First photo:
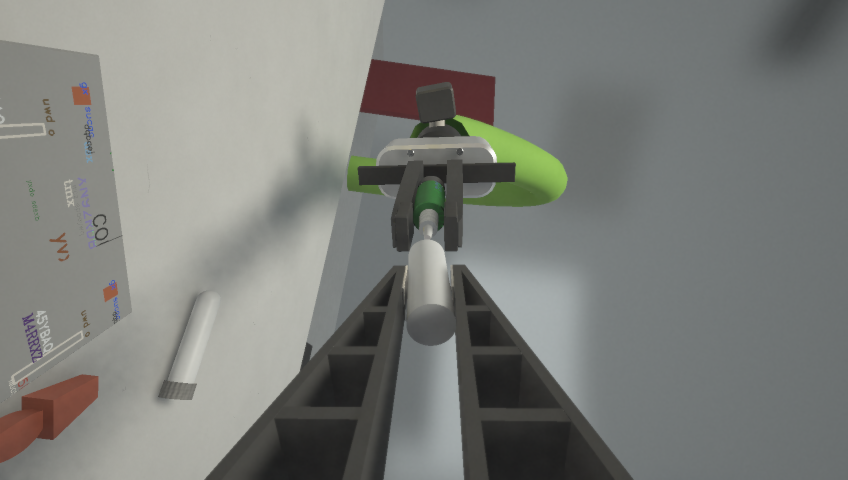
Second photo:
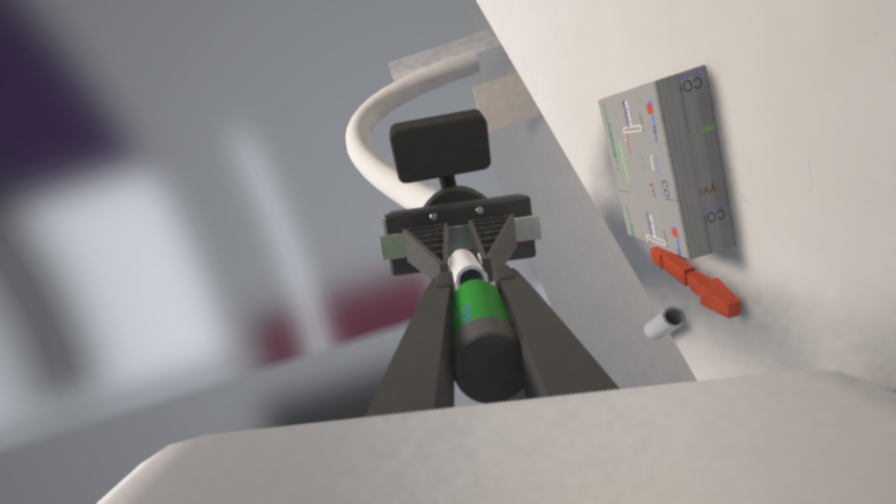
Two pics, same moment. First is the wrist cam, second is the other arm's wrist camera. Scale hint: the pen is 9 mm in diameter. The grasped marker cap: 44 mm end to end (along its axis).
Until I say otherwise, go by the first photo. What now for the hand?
Swing the grasped marker cap's back end 4 degrees to the left, pivoting on its leading end. Shift the grasped marker cap 0.2 cm nearer to the camera. Then guide it straight on.
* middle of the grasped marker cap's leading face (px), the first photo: [426, 255]
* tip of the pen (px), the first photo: [427, 238]
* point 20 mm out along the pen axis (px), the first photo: [425, 259]
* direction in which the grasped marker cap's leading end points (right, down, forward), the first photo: [-0.01, -0.37, 0.93]
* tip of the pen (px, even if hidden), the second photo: [472, 284]
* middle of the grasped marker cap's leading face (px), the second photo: [471, 281]
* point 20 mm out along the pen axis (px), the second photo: [470, 273]
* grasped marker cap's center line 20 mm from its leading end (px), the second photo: [466, 271]
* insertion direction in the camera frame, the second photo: [-0.01, 0.17, -0.99]
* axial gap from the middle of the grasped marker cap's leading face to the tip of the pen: 1.3 cm
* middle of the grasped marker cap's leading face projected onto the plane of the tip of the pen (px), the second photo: [473, 288]
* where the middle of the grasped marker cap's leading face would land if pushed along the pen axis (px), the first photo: [427, 242]
